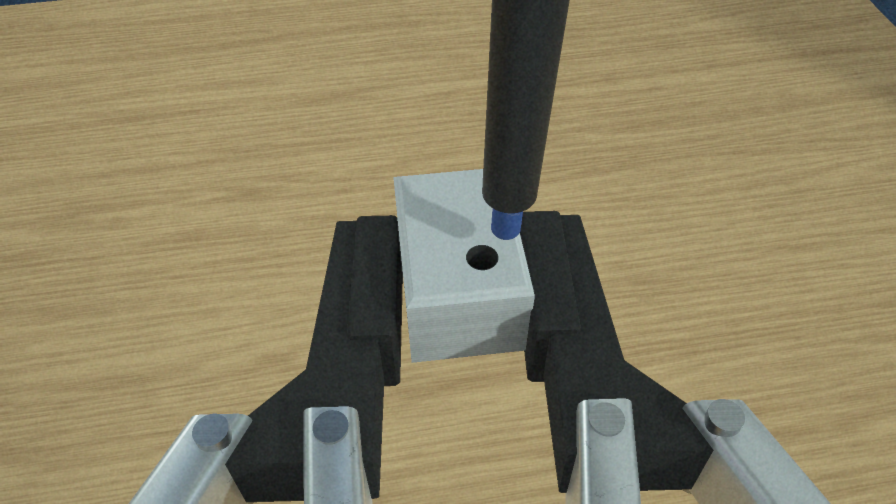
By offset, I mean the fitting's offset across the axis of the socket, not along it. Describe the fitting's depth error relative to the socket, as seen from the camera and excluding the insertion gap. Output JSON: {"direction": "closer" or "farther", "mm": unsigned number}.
{"direction": "farther", "mm": 2.2}

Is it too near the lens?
No

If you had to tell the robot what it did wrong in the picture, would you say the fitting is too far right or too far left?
I'd say it's too far right.
